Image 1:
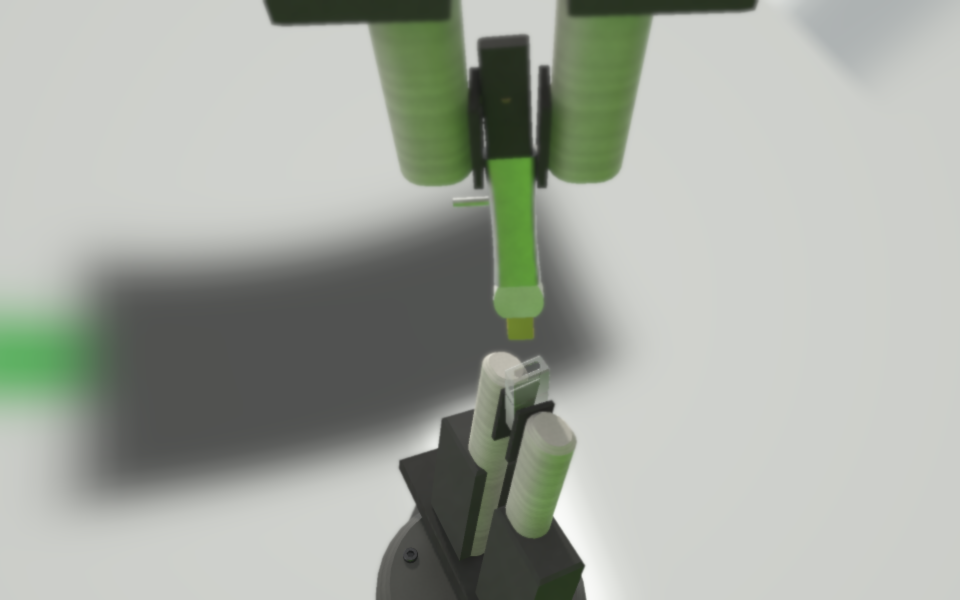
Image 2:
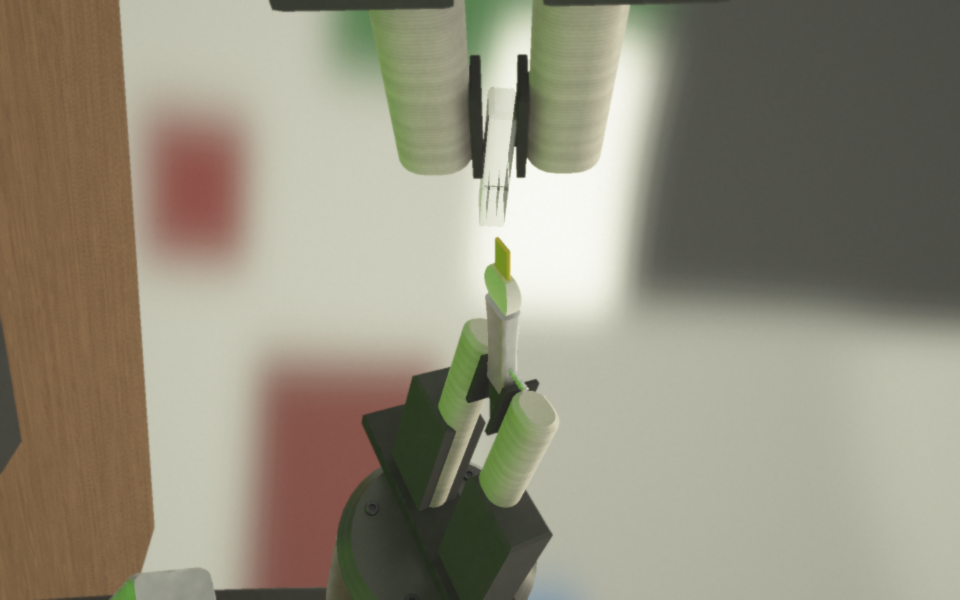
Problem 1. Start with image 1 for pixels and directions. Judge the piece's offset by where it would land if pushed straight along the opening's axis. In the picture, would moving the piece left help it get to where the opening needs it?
No

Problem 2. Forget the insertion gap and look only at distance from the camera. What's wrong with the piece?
Too far from the camera.

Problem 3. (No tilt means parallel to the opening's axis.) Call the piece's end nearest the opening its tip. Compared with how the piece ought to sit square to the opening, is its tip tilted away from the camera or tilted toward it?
Toward it

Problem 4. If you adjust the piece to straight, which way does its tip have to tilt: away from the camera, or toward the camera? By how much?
Away from the camera, 5 degrees

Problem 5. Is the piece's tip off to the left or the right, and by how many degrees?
The right, 3°

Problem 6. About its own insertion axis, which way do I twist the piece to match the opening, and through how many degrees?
Counterclockwise, through 27 degrees.

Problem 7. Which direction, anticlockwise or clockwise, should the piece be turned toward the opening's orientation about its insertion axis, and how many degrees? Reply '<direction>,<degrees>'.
anticlockwise,27

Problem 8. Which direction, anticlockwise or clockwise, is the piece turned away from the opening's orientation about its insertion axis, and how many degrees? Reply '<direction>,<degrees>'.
clockwise,27
